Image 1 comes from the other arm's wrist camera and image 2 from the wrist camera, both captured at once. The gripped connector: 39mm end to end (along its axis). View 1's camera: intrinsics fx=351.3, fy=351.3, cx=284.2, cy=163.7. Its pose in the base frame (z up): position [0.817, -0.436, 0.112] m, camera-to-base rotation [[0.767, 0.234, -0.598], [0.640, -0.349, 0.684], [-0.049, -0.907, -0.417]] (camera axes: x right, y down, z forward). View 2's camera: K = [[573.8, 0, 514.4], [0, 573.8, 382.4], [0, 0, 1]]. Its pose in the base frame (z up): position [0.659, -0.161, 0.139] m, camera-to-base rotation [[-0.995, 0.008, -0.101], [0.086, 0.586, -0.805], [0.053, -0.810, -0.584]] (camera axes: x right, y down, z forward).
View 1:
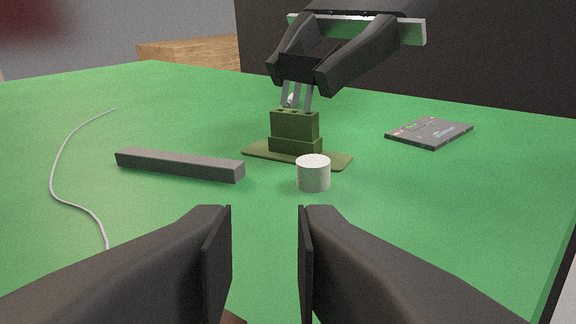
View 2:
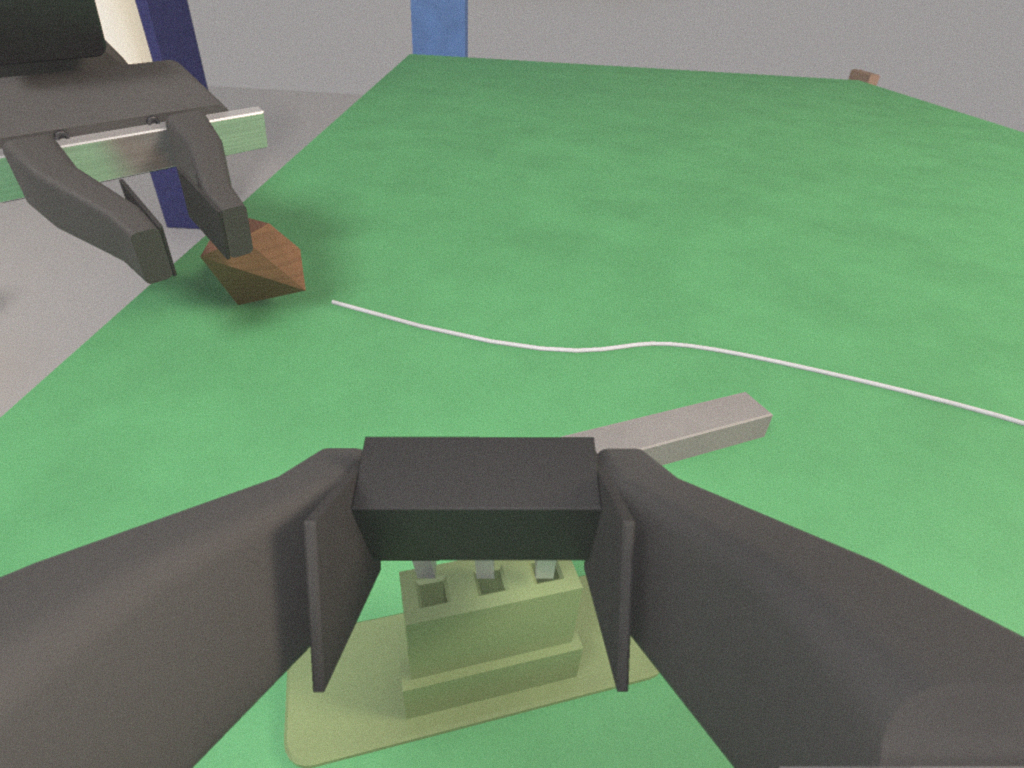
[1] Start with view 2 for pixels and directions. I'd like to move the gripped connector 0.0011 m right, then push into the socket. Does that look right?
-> Not yet. Swing the gripped connector's top 2.4 deg right and 14.0 deg to the far side, pivoting on its leading end. Twist it 14.5 deg counterclockwise, as seen from its top. Then make that move, and guide it straight in.

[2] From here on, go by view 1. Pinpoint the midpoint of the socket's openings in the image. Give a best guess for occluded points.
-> (293, 111)

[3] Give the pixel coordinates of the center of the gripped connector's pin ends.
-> (294, 108)

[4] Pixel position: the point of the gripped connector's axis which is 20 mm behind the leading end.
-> (298, 81)

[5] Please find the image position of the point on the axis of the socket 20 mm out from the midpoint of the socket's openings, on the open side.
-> (292, 85)

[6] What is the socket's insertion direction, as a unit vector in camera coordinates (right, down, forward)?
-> [0.05, 0.91, 0.42]

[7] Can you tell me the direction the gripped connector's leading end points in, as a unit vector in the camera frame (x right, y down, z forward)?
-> [-0.15, 0.95, 0.28]

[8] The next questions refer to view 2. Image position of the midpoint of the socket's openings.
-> (490, 579)

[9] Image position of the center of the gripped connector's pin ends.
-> (485, 569)

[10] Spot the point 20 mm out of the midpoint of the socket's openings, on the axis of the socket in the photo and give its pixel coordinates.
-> (493, 514)

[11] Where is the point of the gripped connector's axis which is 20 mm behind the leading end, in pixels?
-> (482, 525)

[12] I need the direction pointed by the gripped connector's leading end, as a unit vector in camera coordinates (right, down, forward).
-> [-0.01, 0.65, 0.76]

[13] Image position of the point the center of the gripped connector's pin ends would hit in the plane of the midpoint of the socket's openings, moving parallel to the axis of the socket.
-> (485, 578)

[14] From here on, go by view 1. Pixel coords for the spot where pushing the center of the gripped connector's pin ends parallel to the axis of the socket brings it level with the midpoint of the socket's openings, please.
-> (294, 111)
